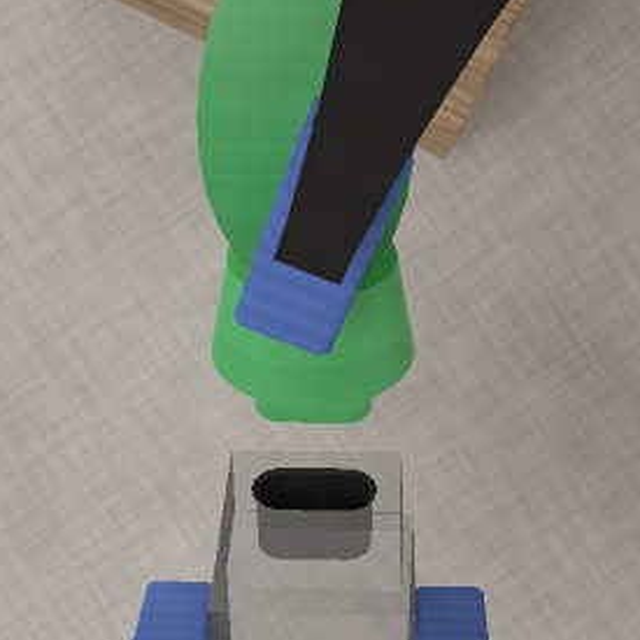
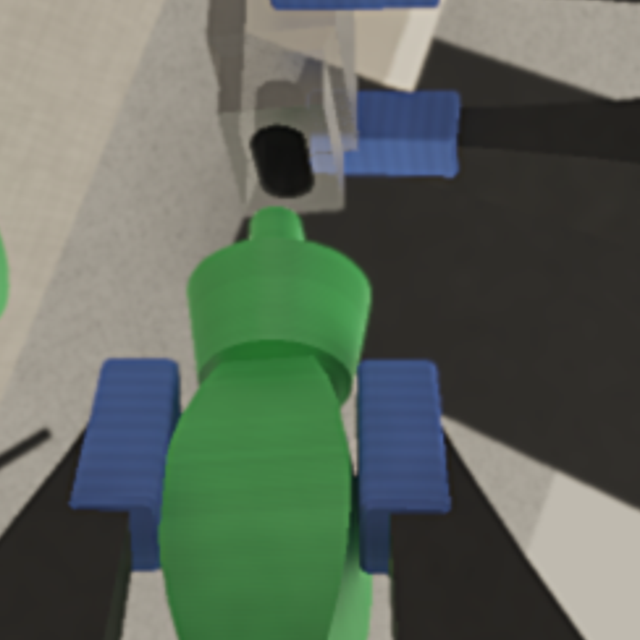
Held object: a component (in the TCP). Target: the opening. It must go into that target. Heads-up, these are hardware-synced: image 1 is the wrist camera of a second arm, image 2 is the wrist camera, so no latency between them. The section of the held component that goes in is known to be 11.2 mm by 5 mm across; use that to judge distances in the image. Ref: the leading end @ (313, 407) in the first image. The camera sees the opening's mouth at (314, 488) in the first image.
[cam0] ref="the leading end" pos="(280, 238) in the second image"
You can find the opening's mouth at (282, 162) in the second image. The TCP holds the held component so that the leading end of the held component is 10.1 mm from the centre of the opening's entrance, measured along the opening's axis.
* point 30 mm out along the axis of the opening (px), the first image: (311, 224)
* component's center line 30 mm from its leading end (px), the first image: (311, 116)
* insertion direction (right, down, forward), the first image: [-0.01, 0.85, 0.52]
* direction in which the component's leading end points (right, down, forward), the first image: [-0.01, 0.85, 0.52]
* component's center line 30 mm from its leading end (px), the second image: (270, 519)
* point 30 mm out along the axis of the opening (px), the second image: (275, 414)
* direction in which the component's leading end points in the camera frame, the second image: [0.02, -0.67, 0.74]
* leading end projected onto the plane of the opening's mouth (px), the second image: (282, 162)
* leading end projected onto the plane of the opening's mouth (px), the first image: (314, 488)
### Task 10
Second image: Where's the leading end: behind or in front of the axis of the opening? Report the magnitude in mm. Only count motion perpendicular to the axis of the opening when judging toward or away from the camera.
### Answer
0.0 mm
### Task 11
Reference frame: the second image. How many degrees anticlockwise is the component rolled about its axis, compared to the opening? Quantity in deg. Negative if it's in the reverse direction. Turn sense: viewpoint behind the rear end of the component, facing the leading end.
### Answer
0
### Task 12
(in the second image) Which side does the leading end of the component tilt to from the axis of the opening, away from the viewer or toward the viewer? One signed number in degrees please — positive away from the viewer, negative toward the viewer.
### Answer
0
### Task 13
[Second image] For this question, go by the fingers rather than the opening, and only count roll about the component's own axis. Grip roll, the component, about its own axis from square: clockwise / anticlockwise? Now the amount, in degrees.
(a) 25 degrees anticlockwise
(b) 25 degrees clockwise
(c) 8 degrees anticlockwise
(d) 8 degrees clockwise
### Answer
c
